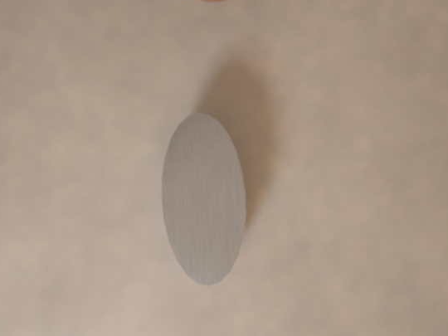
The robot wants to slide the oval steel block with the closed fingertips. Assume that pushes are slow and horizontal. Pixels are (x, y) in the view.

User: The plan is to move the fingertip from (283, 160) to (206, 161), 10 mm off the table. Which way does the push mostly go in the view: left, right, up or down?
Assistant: left

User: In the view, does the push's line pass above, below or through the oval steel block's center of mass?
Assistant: Above it

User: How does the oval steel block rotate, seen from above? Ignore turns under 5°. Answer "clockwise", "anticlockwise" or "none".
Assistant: anticlockwise
